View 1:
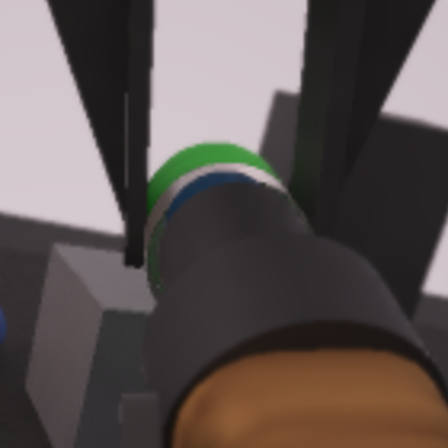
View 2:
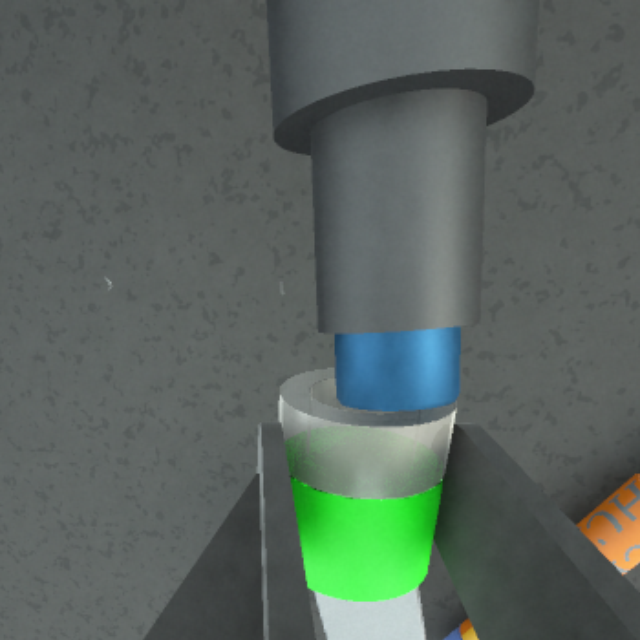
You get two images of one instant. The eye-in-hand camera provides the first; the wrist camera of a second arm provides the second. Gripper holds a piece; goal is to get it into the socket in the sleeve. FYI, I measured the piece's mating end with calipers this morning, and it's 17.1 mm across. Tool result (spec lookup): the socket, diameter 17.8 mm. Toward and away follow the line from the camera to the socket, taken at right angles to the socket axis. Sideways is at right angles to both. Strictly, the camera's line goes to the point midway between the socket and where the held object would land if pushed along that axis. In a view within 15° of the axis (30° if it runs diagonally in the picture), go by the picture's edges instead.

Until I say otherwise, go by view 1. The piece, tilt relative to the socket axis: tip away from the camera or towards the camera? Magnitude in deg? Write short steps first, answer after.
If it were straight, the piece would be seen about 16° from end-on
It's seen about 28° from end-on
Its rear end leans 28 - 16 = 12° away from the camera, so its tip points towards the camera
Final answer: 12 degrees towards

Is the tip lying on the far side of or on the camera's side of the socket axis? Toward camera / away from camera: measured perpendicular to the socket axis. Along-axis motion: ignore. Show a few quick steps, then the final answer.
View 1: tip at (218, 219), socket at (230, 262)
View 2: tip at (395, 399), socket at (365, 393)
Let g be the gap along the axis, d the offset away from view 1's camera, and s the offset to the right in view 1
s ≈ 0.8 mm
In view 1 it looks -7.0 mm out along the axis: 0.32 g + 0.95 d - 0.01 s = -7.0
In view 2 it looks -0.6 mm out along the axis: 0.94 g + 0.26 d - 0.21 s = -0.6
Solving: g = 1.7 mm, d = -7.9 mm
Final answer: Camera's side
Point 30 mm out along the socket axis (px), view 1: (256, 329)
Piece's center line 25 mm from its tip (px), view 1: (248, 299)
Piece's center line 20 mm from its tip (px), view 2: (395, 257)
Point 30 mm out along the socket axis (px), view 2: (386, 189)
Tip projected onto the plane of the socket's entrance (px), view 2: (394, 410)
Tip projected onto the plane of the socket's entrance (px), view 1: (217, 217)

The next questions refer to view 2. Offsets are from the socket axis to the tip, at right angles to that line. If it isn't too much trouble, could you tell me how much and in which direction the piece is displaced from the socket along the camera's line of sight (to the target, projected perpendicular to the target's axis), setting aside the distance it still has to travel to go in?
6.5 mm toward the camera

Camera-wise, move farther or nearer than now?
Farther

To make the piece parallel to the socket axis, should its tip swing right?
No
